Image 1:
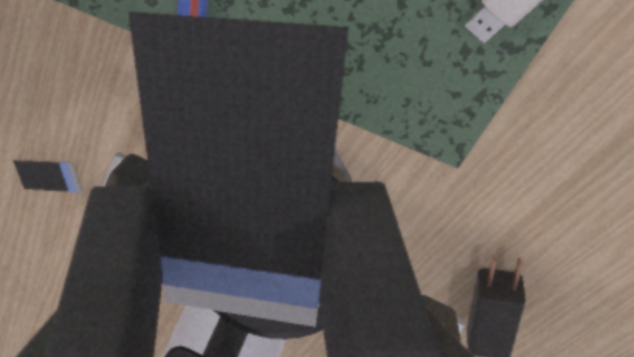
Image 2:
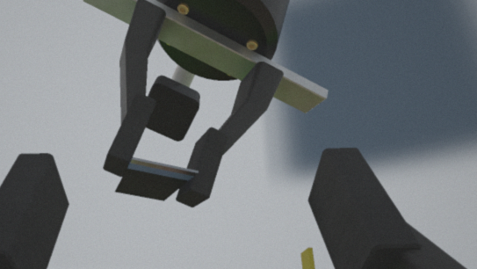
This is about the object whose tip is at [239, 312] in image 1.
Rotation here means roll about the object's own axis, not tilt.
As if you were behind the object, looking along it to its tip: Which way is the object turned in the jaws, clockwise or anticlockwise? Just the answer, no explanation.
clockwise
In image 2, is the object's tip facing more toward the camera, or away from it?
toward
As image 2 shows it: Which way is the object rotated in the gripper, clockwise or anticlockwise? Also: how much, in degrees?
anticlockwise, 13 degrees
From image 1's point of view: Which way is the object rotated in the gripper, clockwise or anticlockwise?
clockwise
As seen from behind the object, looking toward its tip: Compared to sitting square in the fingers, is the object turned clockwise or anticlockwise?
clockwise
